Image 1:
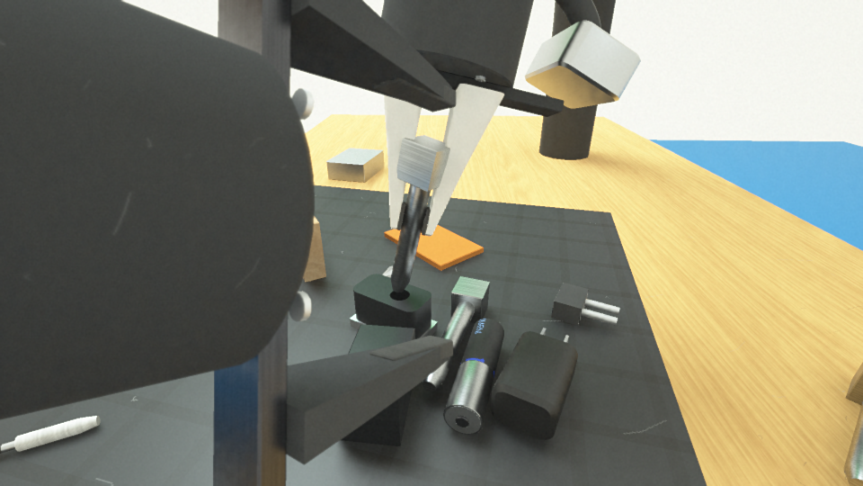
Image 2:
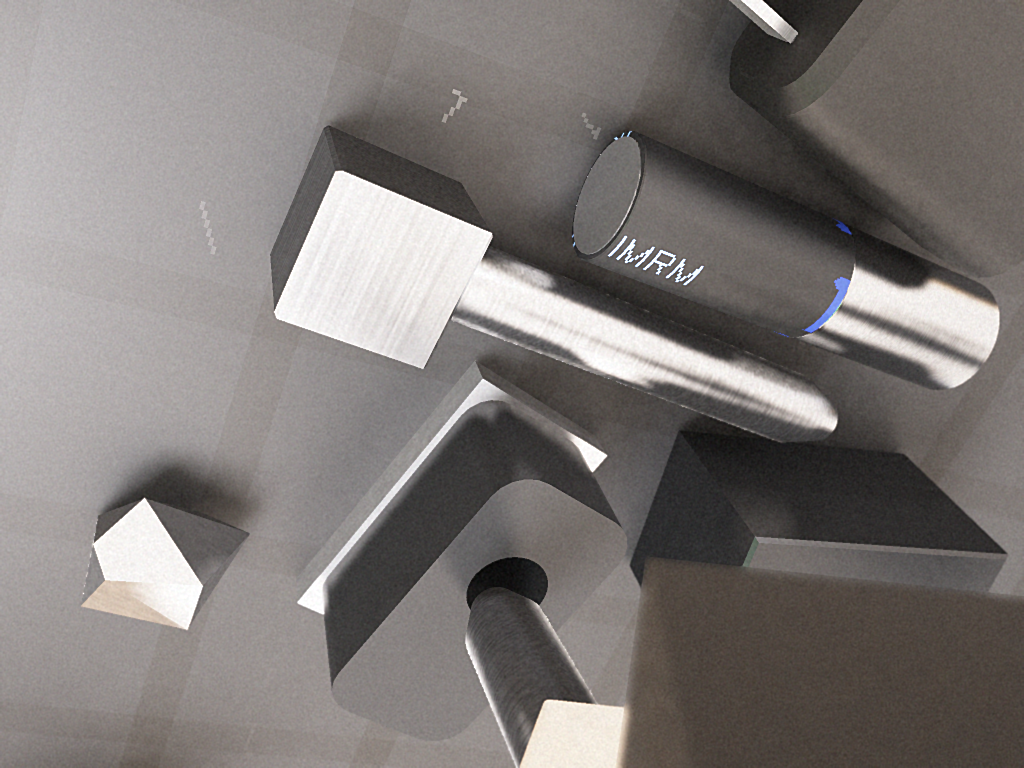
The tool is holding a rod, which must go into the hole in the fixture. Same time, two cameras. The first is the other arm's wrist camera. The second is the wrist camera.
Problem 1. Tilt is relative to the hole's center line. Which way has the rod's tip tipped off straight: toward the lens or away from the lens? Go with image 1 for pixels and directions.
Away from the lens, by 2°.
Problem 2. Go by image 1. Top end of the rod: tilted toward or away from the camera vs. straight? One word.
toward
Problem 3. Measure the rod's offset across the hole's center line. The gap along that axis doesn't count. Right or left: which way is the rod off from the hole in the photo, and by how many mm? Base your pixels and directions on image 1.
Left, 0.9 mm
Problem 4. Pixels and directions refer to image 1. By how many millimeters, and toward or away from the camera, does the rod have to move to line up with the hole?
2.3 mm toward the camera.
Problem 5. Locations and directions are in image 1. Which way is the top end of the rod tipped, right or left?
It's tipped right.
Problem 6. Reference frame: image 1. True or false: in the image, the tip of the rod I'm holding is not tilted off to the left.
False
